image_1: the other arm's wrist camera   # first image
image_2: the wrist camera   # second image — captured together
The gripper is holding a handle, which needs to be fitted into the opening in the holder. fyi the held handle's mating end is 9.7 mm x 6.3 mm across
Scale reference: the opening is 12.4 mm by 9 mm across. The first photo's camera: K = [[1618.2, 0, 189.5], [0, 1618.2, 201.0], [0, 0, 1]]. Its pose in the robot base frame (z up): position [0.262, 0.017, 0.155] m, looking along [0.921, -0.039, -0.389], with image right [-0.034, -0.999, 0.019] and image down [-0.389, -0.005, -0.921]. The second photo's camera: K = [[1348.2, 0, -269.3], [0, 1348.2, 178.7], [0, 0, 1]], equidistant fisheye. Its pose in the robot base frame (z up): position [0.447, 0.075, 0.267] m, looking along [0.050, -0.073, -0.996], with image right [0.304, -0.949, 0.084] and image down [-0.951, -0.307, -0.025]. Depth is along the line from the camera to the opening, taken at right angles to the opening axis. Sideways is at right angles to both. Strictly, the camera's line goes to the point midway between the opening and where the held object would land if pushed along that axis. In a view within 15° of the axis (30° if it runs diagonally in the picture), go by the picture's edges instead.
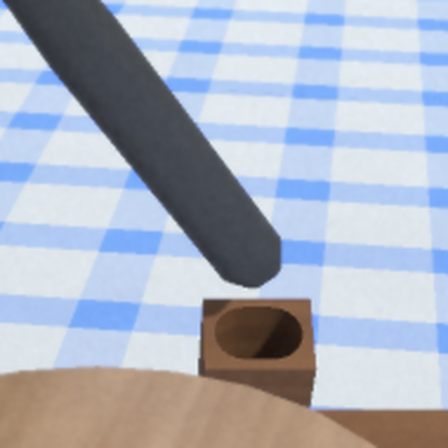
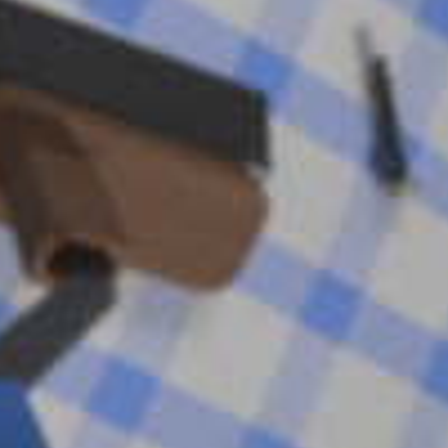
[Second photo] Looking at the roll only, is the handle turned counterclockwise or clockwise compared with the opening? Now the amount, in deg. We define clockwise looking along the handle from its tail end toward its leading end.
counterclockwise, 21°

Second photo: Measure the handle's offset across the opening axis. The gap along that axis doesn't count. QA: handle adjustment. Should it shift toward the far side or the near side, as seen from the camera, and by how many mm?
Far side, 1.5 mm

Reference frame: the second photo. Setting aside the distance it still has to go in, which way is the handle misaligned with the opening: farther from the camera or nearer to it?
Nearer

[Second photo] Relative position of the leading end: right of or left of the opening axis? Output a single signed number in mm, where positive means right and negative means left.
1.3

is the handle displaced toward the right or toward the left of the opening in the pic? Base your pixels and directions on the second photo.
toward the right

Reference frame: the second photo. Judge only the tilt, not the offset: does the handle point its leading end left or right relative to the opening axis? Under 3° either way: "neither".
right

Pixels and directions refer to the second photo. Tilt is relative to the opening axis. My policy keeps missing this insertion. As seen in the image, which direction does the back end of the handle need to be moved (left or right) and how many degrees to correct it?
Right, 20 degrees

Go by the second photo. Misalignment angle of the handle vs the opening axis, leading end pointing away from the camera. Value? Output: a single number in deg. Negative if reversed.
23

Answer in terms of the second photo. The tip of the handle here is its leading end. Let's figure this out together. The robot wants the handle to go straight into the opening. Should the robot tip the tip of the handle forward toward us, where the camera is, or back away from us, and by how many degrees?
Forward toward us, 23 degrees.

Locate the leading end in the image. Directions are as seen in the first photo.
[262, 273]

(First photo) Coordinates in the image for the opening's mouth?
[258, 333]

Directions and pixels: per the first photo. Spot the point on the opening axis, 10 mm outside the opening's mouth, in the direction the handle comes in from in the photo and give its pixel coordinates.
[263, 289]

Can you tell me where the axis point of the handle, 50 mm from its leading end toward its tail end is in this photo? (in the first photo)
[72, 29]

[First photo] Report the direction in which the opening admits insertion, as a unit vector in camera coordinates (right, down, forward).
[-0.03, 0.65, 0.76]

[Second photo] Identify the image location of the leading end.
[95, 287]

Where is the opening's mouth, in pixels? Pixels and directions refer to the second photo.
[79, 265]

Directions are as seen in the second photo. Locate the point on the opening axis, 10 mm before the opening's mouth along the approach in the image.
[90, 294]

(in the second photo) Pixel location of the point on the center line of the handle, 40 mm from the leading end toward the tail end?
[15, 359]

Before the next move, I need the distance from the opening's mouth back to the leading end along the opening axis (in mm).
11.1 mm

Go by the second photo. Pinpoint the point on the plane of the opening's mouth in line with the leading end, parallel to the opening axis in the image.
[84, 255]

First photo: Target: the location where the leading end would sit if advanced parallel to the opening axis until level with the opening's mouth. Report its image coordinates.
[257, 321]

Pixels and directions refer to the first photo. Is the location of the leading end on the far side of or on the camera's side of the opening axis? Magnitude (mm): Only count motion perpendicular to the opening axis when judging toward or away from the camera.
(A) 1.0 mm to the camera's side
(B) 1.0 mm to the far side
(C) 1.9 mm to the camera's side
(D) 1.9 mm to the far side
D

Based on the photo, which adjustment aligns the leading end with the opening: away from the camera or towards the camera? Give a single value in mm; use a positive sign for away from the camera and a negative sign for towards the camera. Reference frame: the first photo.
-1.9
